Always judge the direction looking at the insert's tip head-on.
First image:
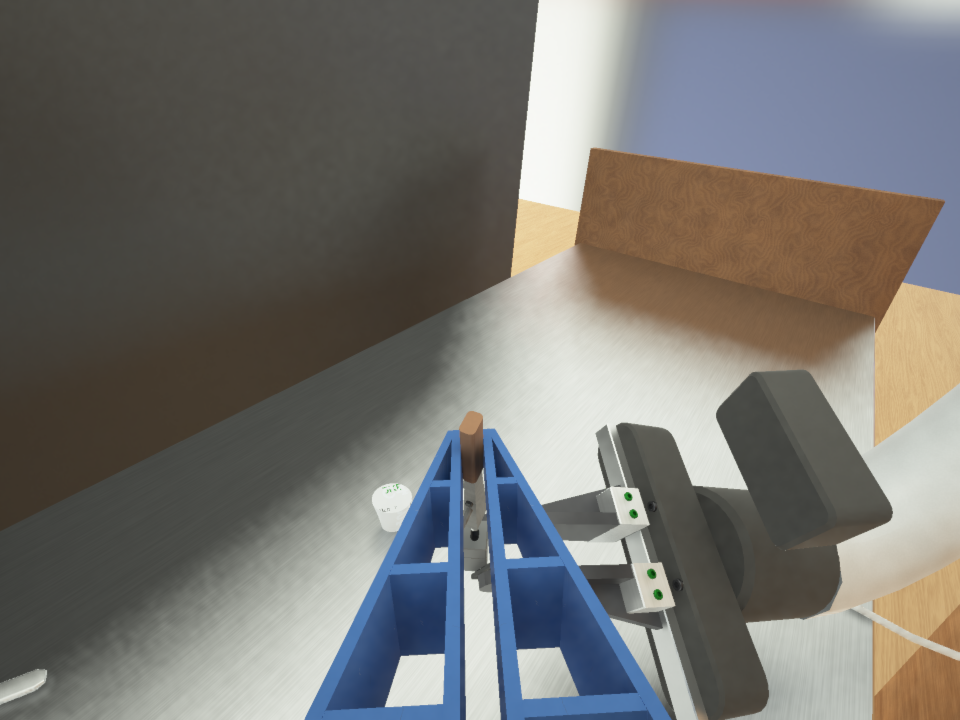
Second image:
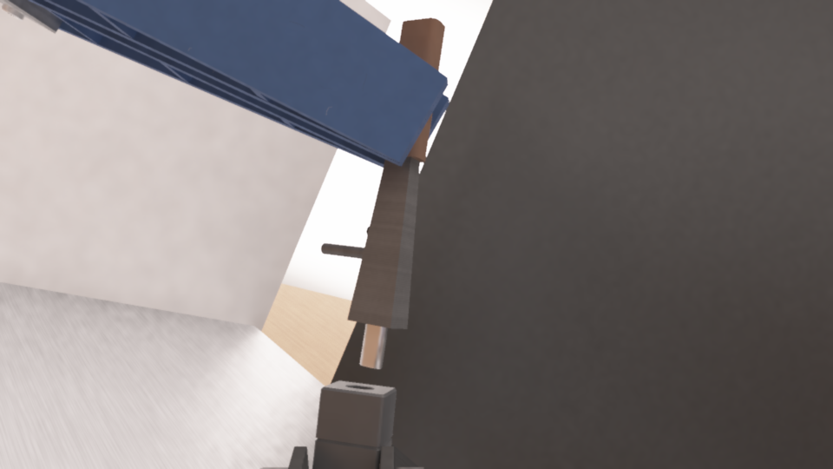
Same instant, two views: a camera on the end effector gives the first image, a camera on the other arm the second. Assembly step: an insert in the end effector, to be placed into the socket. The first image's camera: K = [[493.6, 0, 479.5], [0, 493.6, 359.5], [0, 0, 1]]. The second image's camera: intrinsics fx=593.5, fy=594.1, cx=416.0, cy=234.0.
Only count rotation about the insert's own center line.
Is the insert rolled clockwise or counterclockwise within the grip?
counterclockwise
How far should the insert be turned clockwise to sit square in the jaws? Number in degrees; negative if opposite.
26
